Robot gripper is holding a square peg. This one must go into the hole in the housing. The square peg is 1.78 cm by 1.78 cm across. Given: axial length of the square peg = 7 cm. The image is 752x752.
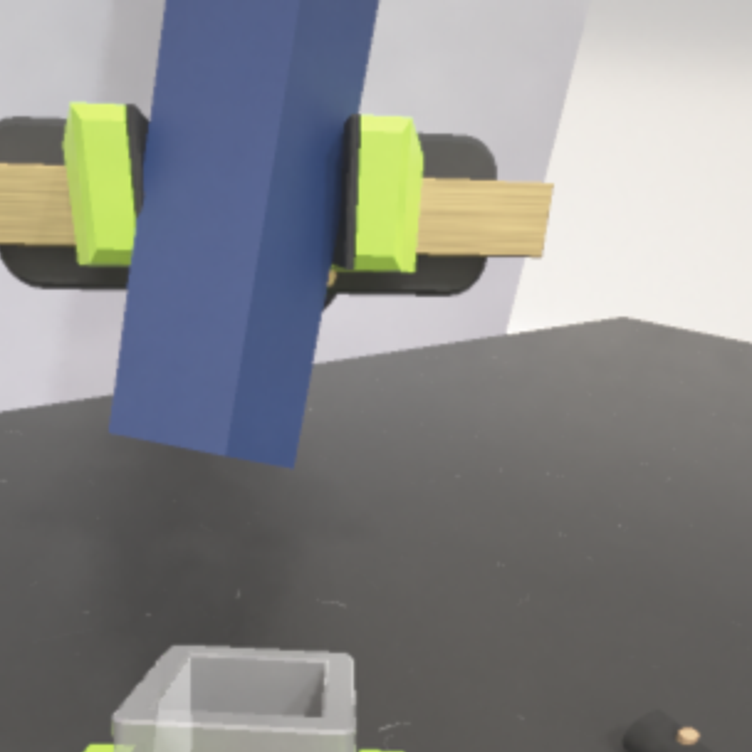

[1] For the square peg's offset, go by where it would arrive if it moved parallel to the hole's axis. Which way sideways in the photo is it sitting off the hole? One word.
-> left
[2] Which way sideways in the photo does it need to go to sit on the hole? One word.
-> right
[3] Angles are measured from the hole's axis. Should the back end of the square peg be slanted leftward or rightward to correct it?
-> It should be slanted leftward.
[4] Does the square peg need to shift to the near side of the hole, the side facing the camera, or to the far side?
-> near
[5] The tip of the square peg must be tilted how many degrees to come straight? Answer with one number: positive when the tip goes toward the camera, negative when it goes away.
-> -2°
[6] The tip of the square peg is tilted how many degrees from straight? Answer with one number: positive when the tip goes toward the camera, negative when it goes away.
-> +2°
